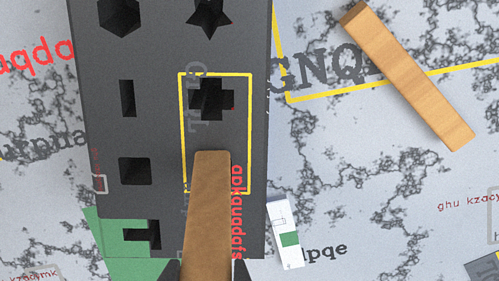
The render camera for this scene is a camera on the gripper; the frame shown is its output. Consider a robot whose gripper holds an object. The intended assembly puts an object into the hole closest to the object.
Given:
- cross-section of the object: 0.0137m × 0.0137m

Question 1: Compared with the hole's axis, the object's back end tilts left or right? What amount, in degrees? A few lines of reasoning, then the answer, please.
Tip at (212, 165)
50 mm back along its center line: (208, 246)
If it were straight, that would be at (201, 246)
The difference has a component of 6.8 px right
At about 3.34 px/mm, that's 6.8 / 3.34 = 2.0 mm
Its back end leans asin(2.0 / 50) = 2° that way, so its tip points left
Answer: Right, 2 deg
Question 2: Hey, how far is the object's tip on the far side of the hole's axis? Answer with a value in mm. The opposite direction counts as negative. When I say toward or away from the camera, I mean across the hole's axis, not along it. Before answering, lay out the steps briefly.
Tip at (212, 165), hole at (212, 172)
Gap along the axis ≈ 1.6 mm
Pushed straight in, it lands at (213, 163)
Its miss has a component of 8.4 px toward the camera
Scale that way ≈ 2.21 px/mm
Offset = 8.4 / 2.21 = 3.8 mm
Answer: -3.8
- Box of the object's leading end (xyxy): [194, 149, 230, 181]
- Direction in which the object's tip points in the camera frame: [-0.04, -0.44, 0.90]
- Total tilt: 2 deg
